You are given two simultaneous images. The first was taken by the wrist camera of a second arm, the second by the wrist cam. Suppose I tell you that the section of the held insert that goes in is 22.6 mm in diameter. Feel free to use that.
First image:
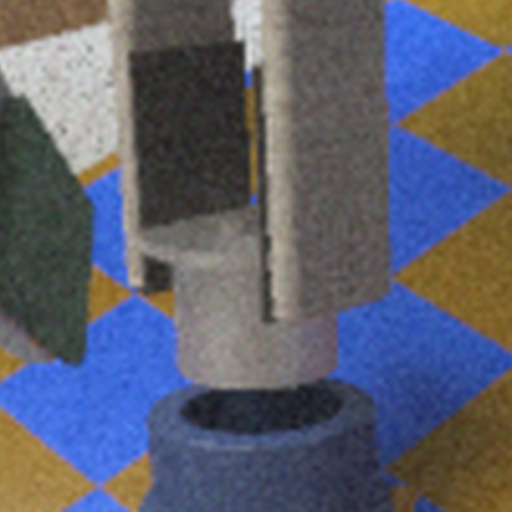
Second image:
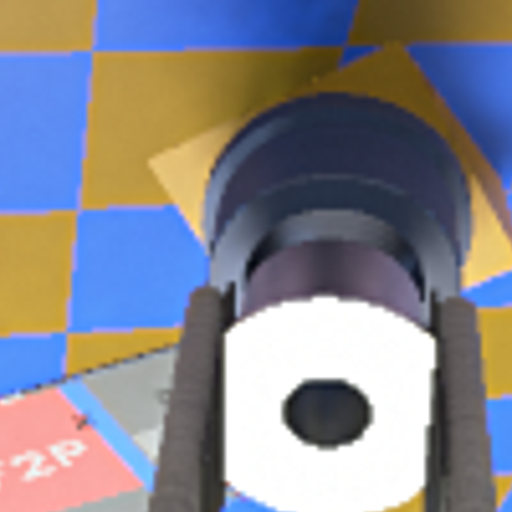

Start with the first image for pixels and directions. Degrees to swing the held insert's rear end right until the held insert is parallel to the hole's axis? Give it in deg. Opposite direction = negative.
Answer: 0
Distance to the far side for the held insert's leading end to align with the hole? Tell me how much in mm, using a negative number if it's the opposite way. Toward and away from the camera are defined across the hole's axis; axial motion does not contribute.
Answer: 0.0
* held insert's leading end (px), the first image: (258, 364)
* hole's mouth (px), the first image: (262, 406)
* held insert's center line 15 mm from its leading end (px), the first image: (254, 261)
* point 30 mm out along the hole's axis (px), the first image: (251, 200)
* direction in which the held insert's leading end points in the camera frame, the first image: [0.00, 0.95, 0.32]
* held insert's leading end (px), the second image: (331, 316)
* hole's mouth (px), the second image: (333, 288)
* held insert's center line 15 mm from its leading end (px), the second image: (328, 388)
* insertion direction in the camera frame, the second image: [0.07, -0.55, 0.83]
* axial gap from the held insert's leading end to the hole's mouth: 6.3 mm
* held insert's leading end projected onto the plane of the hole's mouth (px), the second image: (332, 289)
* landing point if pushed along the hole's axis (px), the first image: (261, 406)
